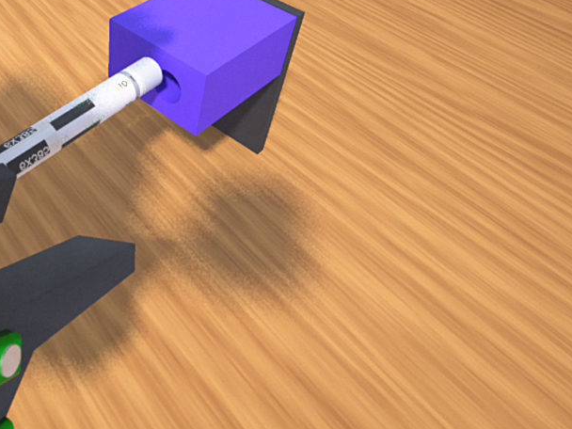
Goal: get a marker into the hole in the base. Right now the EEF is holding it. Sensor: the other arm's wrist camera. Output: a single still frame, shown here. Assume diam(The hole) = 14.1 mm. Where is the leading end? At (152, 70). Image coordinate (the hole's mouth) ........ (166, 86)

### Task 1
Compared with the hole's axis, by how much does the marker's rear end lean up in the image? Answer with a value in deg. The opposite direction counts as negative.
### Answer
-2

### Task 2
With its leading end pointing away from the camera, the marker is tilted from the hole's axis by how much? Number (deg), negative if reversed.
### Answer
-1
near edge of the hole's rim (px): (177, 80)
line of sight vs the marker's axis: 53 degrees
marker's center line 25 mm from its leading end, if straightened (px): (102, 99)
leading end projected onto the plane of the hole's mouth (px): (156, 67)
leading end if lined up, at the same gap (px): (162, 89)
